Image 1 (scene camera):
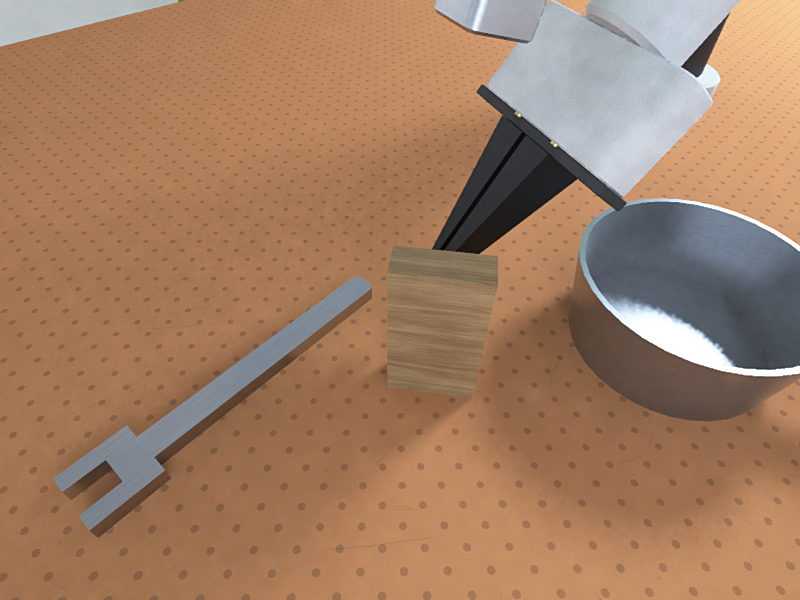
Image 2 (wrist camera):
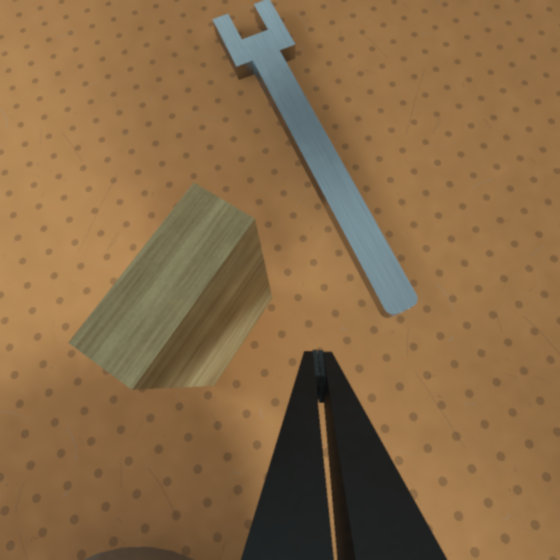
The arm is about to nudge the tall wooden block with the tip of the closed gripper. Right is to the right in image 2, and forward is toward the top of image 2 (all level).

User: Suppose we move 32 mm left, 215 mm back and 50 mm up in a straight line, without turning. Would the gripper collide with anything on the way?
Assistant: No.
